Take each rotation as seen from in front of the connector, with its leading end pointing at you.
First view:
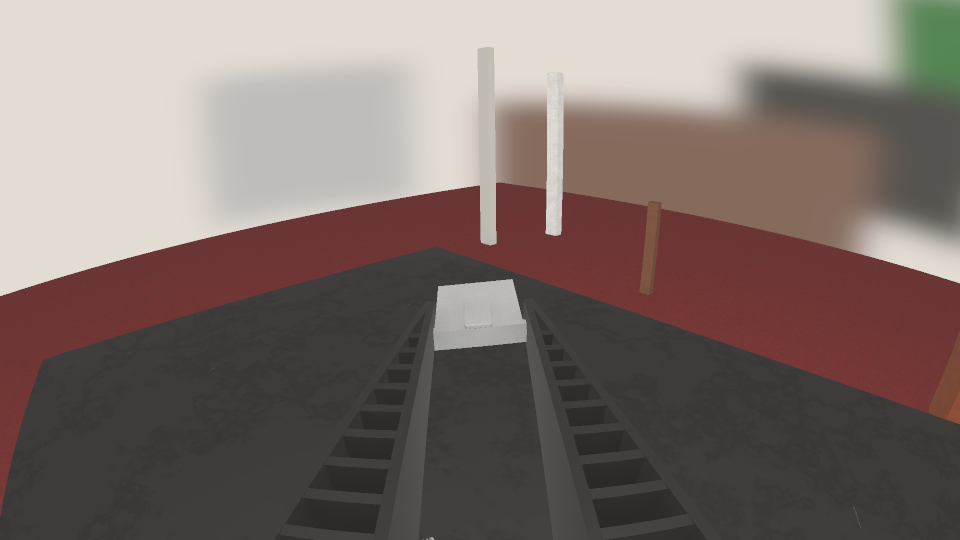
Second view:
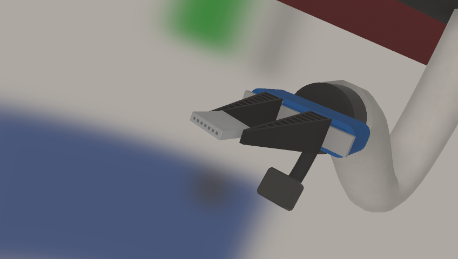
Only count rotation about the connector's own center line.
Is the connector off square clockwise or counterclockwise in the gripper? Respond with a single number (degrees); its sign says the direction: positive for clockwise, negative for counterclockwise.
4.2
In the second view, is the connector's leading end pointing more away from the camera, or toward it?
toward
